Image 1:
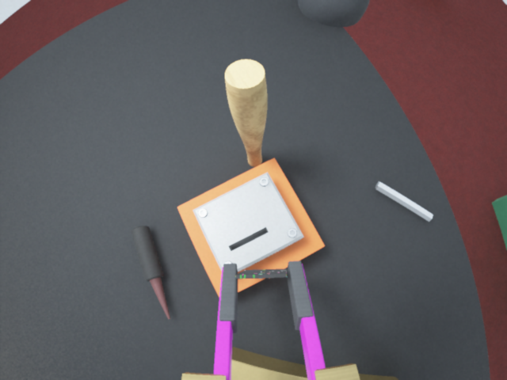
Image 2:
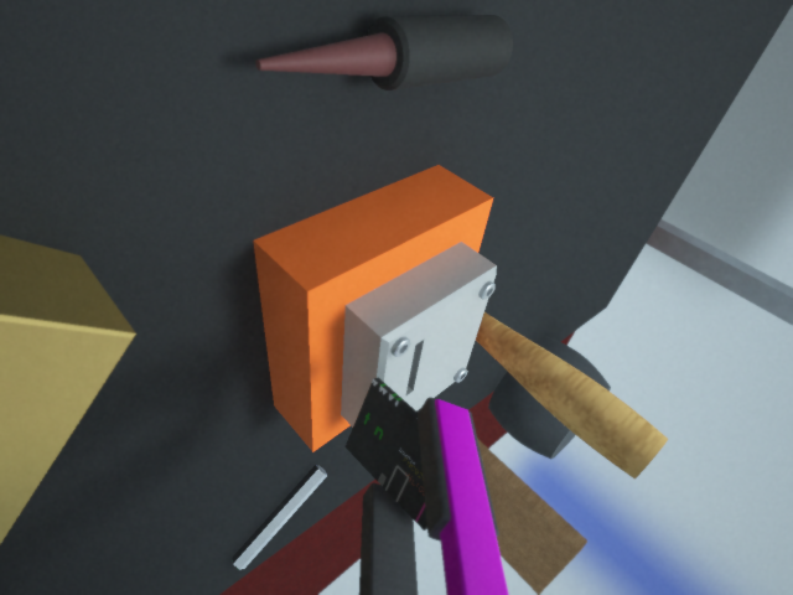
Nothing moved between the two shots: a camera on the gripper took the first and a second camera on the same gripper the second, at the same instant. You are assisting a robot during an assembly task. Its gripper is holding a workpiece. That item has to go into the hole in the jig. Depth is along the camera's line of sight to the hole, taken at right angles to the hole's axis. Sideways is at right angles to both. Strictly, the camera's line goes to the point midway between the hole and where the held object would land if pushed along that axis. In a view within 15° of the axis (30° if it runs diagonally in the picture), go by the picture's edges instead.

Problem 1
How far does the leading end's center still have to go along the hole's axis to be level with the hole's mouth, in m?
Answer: 0.0011 m
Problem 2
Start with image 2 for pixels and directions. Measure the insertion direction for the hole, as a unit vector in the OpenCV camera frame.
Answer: [-0.68, -0.56, 0.48]
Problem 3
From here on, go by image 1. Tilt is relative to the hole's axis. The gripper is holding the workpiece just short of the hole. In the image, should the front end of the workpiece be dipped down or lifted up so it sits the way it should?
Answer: down
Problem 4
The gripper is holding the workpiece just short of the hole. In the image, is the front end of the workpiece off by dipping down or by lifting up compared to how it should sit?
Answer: up
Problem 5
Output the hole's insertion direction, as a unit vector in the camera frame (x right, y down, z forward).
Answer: [0.05, 0.28, 0.96]
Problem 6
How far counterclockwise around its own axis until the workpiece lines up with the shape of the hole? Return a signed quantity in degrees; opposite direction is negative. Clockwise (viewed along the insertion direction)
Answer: 25
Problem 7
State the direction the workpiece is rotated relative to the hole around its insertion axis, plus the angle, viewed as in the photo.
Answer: clockwise, 25°
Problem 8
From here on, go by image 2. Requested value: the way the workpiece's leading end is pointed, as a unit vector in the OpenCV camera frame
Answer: [-0.68, -0.50, 0.54]
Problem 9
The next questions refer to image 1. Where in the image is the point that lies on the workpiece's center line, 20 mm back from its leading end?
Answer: (263, 274)
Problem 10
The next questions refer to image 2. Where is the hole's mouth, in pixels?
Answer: (414, 369)
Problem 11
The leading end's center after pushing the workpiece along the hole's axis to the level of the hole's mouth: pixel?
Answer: (358, 410)
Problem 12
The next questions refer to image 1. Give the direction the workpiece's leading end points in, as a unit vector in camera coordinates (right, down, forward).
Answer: [0.13, 0.23, 0.97]
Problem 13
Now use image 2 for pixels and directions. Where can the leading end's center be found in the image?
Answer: (360, 412)
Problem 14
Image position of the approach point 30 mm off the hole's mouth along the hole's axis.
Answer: (490, 438)
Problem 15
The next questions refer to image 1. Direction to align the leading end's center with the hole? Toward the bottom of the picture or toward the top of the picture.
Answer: Up
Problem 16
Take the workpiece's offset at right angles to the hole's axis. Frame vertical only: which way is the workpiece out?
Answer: Toward the bottom
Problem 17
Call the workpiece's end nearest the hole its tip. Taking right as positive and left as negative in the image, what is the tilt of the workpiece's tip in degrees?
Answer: 4°
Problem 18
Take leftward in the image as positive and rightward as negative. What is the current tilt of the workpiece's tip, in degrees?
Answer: -4°
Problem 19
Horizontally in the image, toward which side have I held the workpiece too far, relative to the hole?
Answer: The right.
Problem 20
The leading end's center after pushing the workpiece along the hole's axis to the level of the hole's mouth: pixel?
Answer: (266, 271)
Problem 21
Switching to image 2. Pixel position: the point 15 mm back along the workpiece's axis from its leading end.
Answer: (397, 448)
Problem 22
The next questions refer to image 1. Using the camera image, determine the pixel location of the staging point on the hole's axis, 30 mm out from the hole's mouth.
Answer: (244, 233)
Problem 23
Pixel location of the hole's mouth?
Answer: (248, 239)
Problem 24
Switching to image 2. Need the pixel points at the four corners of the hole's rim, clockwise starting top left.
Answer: (415, 344), (424, 338), (413, 390), (405, 396)
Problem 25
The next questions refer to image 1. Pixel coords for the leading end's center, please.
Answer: (266, 271)
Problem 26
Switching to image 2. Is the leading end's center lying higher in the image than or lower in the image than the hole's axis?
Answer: Lower
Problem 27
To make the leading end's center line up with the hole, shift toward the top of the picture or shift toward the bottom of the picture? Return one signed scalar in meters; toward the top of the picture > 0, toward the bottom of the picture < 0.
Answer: 0.0195
